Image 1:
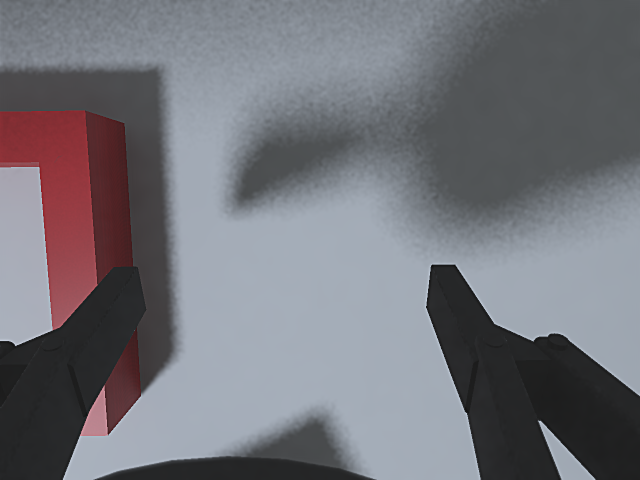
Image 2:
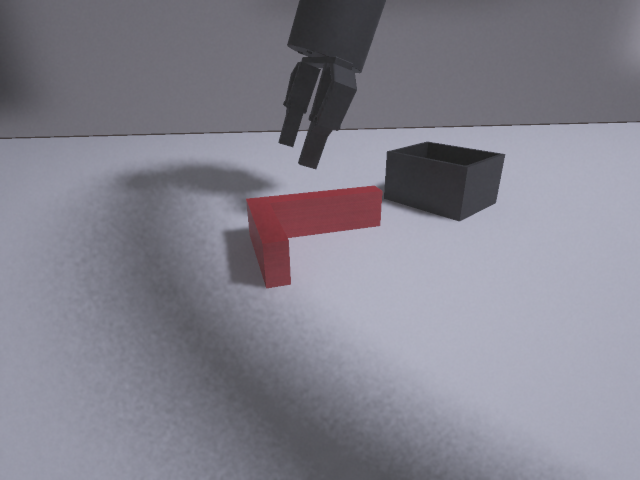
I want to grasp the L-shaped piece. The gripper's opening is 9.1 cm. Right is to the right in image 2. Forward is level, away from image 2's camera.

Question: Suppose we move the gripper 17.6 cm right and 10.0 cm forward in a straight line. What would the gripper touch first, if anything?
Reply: The tray
